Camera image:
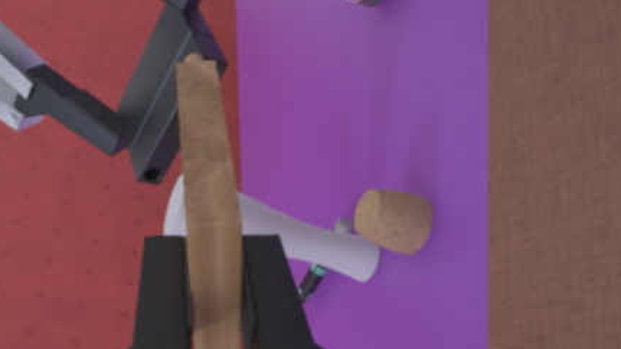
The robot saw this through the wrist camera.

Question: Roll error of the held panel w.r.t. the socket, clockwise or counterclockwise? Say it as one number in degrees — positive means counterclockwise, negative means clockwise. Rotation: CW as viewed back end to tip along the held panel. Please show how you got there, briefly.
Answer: Across its tip, its midline runs from (189, 123) to (205, 122)
Matched to the socket, that would run from (189, 119) to (204, 125)
So it's rolled about 29° counterclockwise
Final answer: 29
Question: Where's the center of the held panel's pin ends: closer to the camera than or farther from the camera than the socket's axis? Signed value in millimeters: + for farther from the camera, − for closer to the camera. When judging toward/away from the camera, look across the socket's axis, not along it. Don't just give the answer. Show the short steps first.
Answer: Tip at (197, 122), socket at (179, 126)
Gap along the axis ≈ 4.7 mm
Pushed straight in, it lands at (193, 113)
Its miss has a component of 7.3 px closer to the camera
Scale that way ≈ 2.55 px/mm
Offset = 7.3 / 2.55 = 2.9 mm
Final answer: -2.9
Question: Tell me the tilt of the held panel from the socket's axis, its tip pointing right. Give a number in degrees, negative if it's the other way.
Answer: 9
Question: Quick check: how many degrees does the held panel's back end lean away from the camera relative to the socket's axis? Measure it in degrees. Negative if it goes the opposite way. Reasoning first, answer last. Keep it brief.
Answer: Tip at (197, 122)
50 mm back along its center line: (208, 238)
If it were straight, that would be at (250, 248)
The difference has a component of 20.6 px closer to the camera
At about 2.61 px/mm, that's 20.6 / 2.61 = 7.9 mm
Its back end leans asin(7.9 / 50) = 9° that way, so its tip points farther from the camera
Final answer: -9
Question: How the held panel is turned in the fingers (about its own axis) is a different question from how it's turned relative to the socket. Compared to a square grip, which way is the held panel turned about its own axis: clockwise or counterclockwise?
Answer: Counterclockwise
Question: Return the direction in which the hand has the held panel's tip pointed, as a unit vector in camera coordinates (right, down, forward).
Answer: [-0.03, -0.64, 0.77]
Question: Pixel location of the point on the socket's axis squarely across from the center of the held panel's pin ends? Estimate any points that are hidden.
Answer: (183, 136)
